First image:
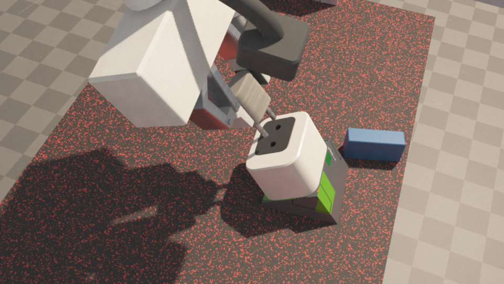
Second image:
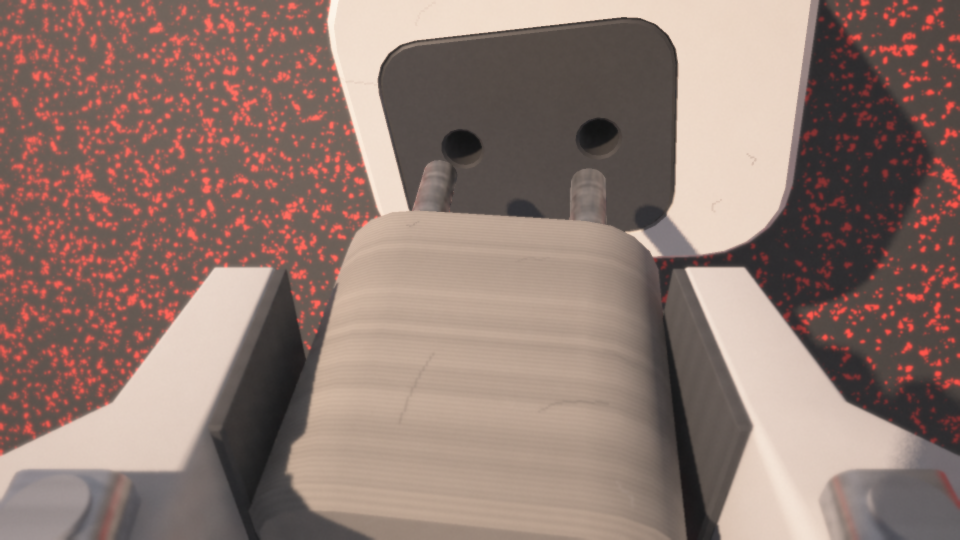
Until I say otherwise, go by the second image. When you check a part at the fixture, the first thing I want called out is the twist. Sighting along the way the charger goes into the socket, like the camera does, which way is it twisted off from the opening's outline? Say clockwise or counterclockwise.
clockwise
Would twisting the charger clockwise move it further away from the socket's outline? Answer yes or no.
Yes
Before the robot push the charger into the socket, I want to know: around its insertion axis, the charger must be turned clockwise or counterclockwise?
Counterclockwise
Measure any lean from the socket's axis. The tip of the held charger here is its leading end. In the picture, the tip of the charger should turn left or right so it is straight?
right
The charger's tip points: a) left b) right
a
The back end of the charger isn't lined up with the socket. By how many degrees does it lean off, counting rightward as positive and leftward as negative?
+2°
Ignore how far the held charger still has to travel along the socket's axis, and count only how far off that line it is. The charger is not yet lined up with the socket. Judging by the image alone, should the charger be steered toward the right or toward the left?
Toward the right
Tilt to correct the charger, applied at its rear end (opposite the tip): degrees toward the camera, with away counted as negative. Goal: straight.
7°
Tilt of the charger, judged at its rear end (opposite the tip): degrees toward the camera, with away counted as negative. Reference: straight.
-7°
